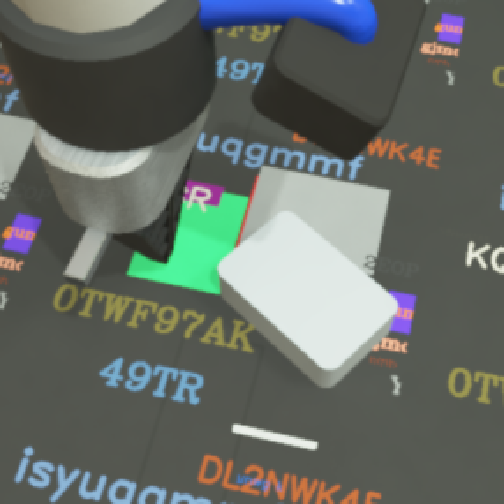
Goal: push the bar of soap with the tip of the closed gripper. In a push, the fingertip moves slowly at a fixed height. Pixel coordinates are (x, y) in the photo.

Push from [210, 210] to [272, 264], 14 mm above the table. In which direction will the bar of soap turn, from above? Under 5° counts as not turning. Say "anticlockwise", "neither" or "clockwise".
neither
